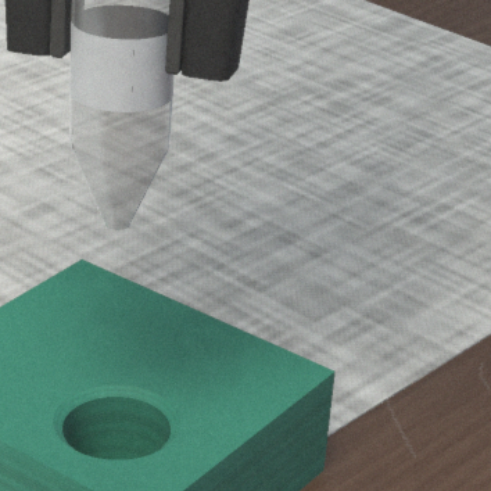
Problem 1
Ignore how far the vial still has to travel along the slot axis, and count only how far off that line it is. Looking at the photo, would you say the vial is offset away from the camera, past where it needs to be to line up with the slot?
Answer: No
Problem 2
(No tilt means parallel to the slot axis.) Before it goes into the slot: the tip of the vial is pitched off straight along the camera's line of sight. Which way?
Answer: Toward the lens
